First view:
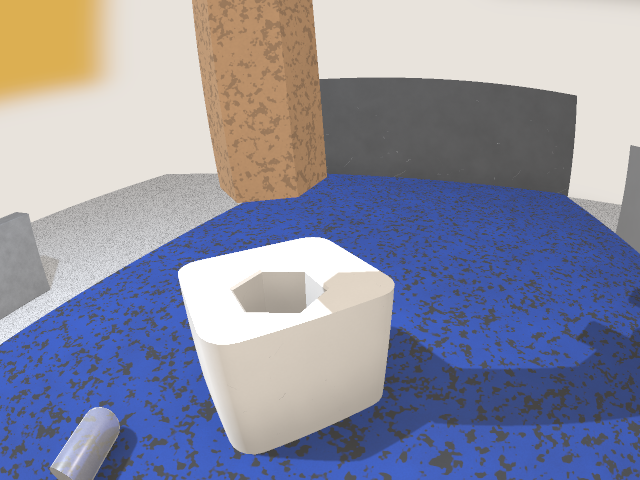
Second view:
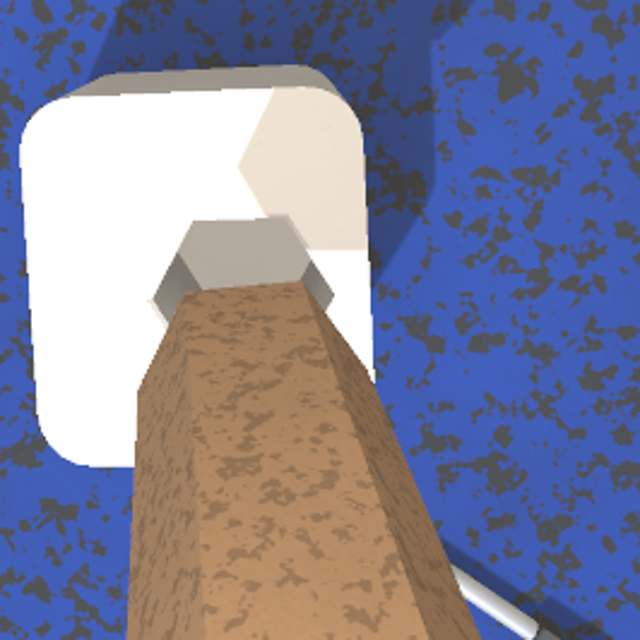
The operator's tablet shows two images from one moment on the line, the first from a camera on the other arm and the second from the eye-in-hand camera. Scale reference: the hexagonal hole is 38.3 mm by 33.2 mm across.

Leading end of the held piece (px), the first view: x=272, y=181
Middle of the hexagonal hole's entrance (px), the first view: x=278, y=288
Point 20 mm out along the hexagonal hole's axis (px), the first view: x=274, y=241
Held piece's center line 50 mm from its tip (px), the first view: x=254, y=36
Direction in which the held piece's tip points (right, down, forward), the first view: [0.08, 0.87, 0.49]
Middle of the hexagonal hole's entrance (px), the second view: x=242, y=298
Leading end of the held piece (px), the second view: x=251, y=378
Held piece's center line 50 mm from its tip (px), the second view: x=291, y=595
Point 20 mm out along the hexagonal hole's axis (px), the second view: x=240, y=330
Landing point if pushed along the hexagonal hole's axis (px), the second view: x=254, y=298
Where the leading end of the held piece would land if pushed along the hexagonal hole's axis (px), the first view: x=280, y=291

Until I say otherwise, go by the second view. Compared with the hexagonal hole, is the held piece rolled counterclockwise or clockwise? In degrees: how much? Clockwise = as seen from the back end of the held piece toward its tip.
Counterclockwise, 2°

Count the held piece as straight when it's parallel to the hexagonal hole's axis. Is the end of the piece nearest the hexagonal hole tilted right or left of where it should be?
left

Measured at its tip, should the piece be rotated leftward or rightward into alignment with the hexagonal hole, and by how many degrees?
Rightward, 6°

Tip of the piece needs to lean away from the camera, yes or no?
Yes

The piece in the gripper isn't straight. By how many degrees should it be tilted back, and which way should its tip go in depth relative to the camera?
6°, tip away from the camera

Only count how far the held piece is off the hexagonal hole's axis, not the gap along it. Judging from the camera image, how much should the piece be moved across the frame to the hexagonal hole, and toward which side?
2.4 mm toward the left

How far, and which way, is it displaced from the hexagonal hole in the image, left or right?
2.4 mm right

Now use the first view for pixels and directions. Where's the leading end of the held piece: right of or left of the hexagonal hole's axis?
Right

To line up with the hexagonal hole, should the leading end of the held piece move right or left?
Left
